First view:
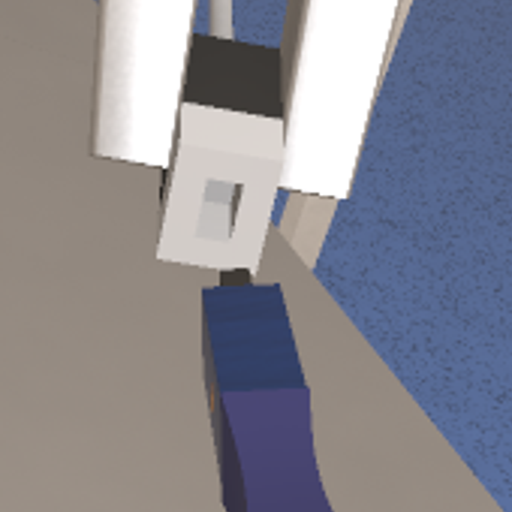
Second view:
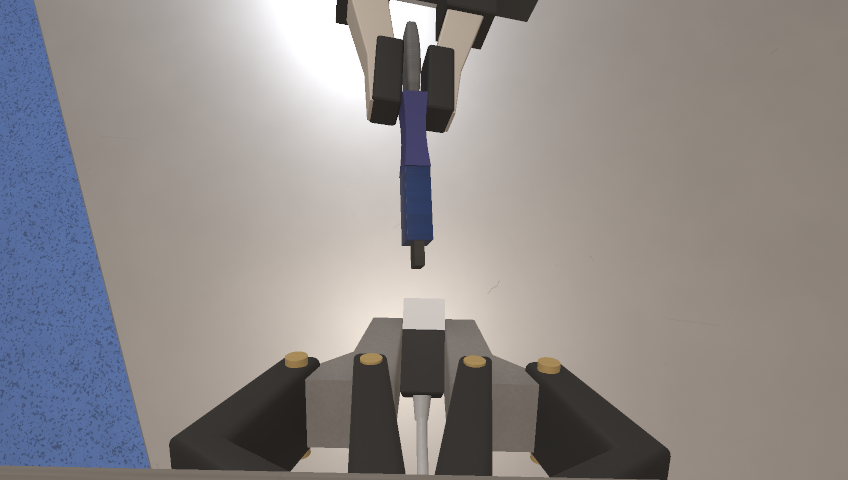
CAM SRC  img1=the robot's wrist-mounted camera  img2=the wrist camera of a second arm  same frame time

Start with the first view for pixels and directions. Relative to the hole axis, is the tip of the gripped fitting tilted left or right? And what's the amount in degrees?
Left, 5°
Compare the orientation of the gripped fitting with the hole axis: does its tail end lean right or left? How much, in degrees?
Right, 5°
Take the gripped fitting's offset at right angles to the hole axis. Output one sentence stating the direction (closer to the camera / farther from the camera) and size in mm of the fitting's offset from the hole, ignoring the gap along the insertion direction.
The fitting is 2 mm farther from the camera.
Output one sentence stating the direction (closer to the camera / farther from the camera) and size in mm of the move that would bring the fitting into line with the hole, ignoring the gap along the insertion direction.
Move it 2 mm closer to the camera.
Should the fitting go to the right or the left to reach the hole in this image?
The left
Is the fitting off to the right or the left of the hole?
It's off to the right.
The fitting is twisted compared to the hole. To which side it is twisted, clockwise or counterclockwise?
Counterclockwise
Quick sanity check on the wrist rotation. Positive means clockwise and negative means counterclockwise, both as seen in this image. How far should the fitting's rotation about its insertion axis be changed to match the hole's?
11°
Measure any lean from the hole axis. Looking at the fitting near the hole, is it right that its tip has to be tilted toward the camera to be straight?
Yes
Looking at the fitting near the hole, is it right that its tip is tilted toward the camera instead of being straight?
No
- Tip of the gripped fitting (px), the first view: (234,296)
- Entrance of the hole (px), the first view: (218,211)
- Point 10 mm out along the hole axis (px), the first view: (217,266)
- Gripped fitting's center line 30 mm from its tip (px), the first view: (266,452)
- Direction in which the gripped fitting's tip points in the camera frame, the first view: [-0.10, -0.54, 0.84]
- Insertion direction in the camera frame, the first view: [0.00, -0.67, 0.74]
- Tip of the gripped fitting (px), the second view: (418,267)
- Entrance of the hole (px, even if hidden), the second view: (424,305)
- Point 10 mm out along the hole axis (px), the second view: (425,271)
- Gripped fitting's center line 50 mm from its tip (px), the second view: (412,107)
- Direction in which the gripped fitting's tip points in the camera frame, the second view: [0.04, 0.98, -0.18]
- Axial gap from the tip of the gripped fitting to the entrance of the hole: 12 mm
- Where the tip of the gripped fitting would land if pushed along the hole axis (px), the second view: (416,306)
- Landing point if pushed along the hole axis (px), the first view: (234,230)
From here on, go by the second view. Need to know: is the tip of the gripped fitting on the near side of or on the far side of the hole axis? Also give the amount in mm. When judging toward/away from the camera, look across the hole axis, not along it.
Far side, 2 mm
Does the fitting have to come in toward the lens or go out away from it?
in
